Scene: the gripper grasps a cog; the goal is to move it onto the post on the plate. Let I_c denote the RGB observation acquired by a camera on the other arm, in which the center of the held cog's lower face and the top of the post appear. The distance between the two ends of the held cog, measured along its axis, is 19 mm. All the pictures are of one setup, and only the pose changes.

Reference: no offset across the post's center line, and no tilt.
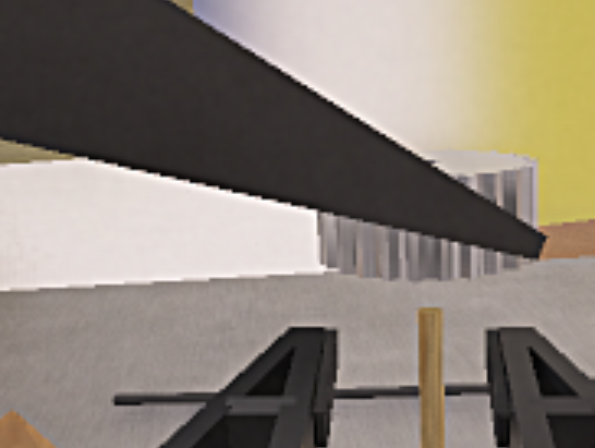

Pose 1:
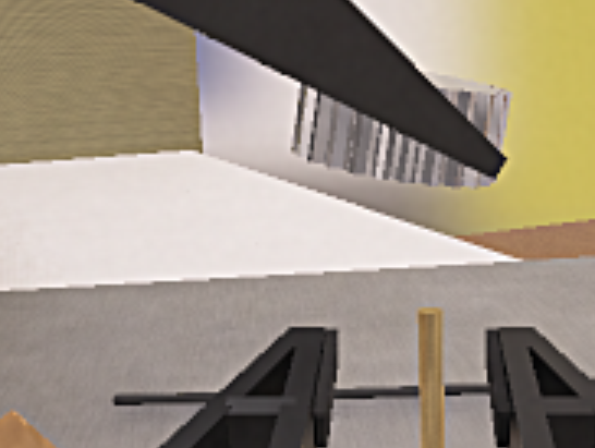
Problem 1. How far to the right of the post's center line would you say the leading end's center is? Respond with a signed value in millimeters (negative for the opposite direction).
-6.6
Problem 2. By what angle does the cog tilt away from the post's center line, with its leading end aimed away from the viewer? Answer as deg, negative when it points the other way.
+1

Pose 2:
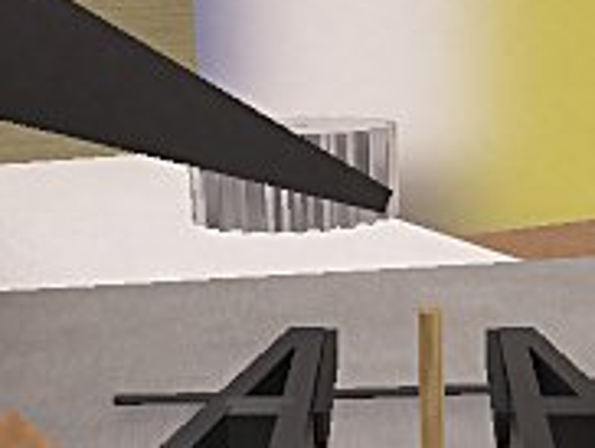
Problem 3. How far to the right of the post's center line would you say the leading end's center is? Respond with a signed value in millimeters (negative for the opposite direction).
-27.3
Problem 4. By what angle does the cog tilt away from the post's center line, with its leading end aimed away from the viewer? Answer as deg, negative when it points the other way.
0

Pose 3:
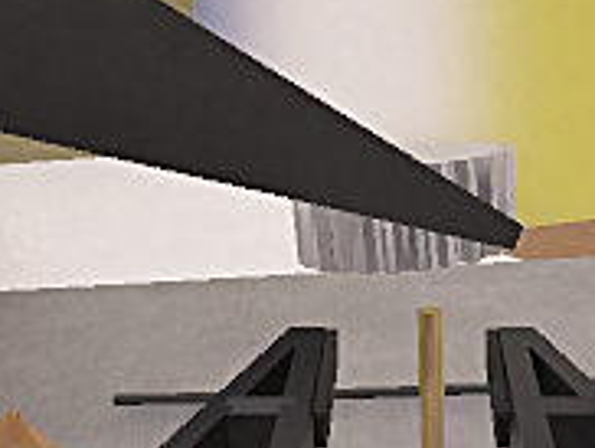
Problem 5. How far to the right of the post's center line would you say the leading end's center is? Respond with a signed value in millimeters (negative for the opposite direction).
-4.0
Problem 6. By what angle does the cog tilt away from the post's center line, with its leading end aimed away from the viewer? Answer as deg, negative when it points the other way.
-1
